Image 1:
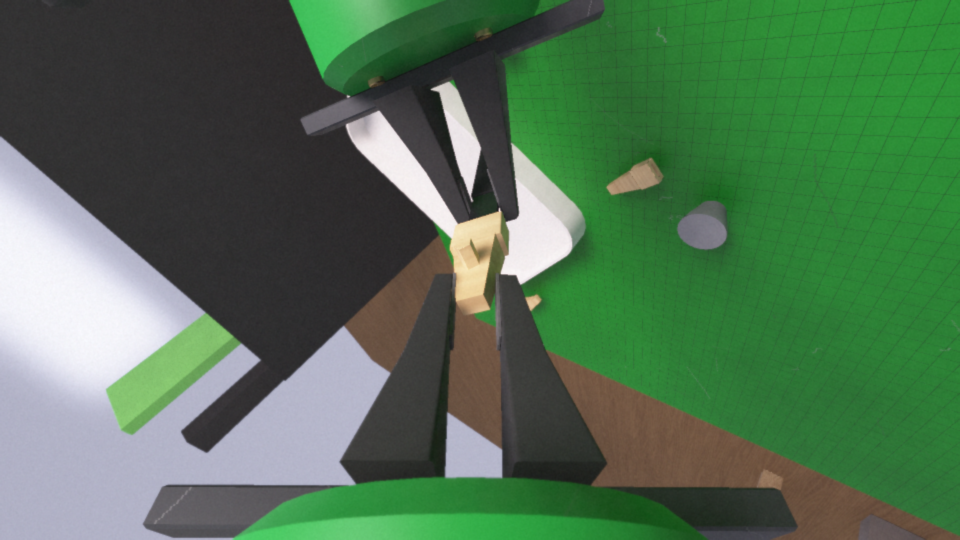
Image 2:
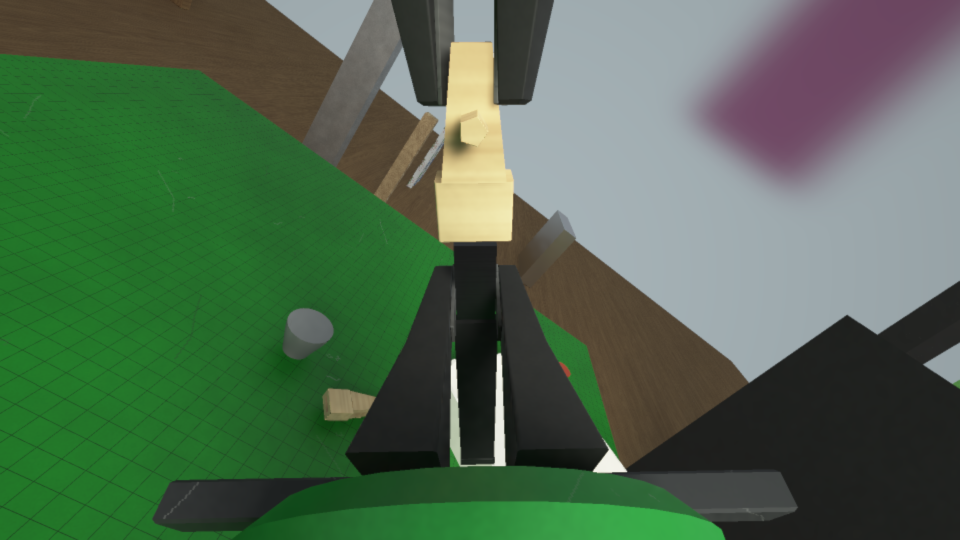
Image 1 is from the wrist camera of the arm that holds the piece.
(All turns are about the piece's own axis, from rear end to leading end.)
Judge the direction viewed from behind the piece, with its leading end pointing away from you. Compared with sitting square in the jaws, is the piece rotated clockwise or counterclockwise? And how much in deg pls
22° counterclockwise
